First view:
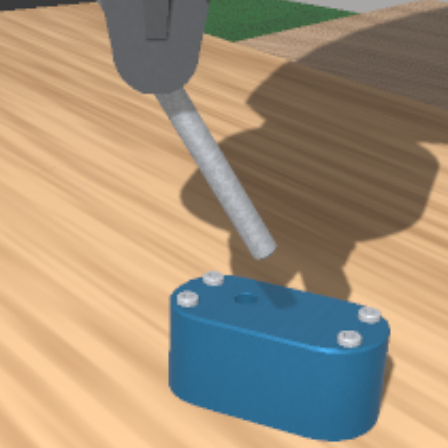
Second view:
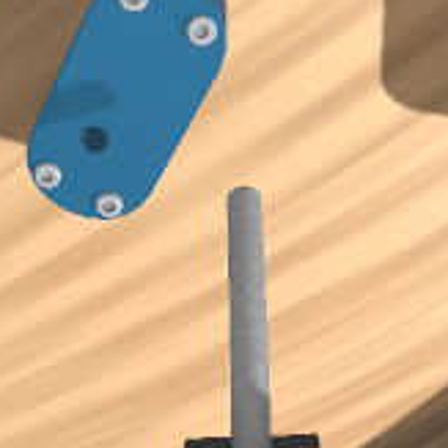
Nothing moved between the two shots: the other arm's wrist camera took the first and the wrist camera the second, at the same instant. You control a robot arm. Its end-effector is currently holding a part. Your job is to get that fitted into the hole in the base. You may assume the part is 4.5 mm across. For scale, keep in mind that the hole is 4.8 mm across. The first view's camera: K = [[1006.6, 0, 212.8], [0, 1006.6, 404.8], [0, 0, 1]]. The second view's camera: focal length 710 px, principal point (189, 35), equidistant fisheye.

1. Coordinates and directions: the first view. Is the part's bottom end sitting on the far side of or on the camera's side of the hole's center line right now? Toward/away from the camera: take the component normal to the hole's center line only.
camera's side
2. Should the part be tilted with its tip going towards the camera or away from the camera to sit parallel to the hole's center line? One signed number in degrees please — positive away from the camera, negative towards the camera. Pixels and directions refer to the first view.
-4.3
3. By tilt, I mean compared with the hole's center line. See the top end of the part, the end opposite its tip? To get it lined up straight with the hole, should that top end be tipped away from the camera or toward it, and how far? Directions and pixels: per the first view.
Away from the camera, 4.3 degrees.
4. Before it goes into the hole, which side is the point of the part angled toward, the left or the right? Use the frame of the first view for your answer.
It's angled toward the right.
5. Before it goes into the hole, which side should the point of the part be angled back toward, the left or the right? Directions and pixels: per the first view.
It should be angled back toward the left.
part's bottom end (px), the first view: (266, 253)
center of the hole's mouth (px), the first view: (245, 298)
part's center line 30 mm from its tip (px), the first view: (175, 102)
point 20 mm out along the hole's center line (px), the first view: (250, 203)
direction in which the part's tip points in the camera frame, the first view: [0.50, 0.72, 0.48]
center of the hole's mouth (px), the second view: (93, 140)
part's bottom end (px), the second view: (243, 191)
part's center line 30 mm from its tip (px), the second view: (250, 414)
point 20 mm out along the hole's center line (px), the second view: (68, 200)
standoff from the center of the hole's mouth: 19.9 mm
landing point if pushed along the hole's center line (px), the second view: (241, 131)
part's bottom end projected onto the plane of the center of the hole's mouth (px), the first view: (260, 355)
